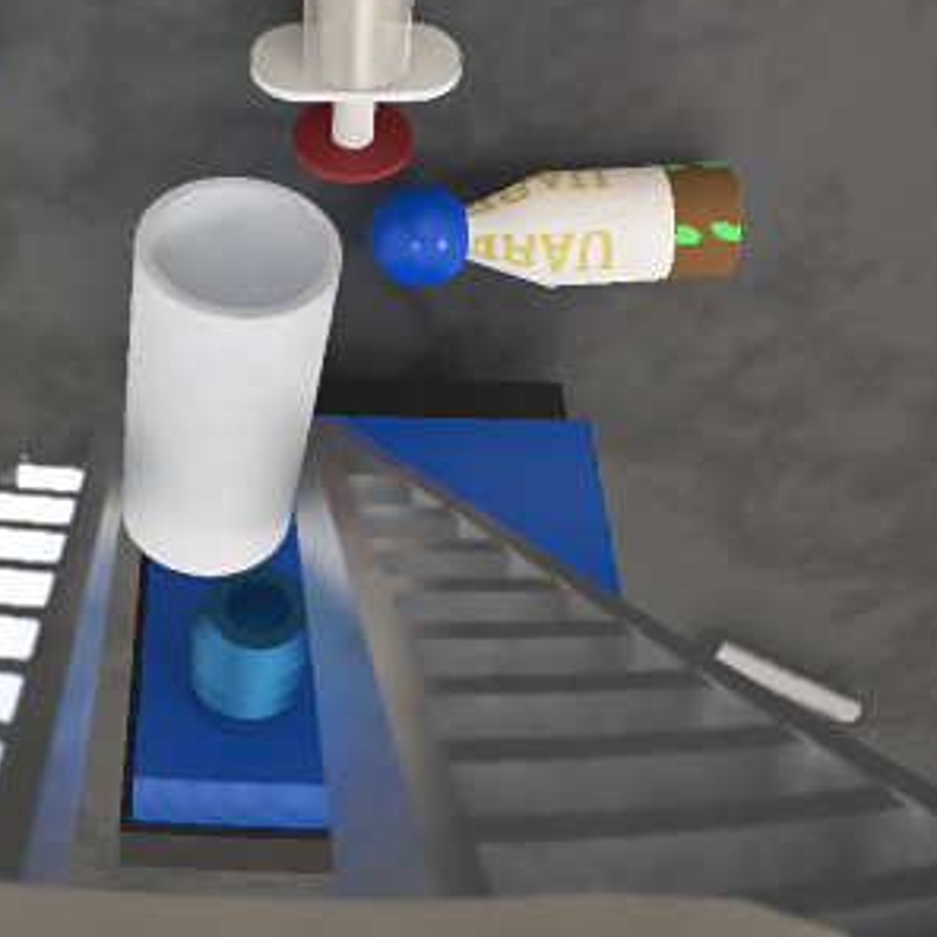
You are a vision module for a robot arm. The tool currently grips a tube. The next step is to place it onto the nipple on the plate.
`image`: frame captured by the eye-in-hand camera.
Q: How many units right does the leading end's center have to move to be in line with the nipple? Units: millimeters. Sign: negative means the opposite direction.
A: 8.1
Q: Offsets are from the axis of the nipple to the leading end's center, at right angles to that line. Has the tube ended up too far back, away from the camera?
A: No
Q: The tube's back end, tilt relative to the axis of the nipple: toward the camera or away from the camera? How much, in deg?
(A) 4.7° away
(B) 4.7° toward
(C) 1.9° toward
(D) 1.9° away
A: D
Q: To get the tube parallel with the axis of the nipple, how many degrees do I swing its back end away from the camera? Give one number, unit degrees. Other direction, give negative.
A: -1.9
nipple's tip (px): (258, 606)
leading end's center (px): (205, 507)
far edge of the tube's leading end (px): (214, 442)
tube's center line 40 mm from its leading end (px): (235, 272)
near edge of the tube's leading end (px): (196, 576)
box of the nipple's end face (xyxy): [207, 564, 308, 649]
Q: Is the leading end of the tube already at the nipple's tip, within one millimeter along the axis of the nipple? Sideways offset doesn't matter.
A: no
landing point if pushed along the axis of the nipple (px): (196, 606)
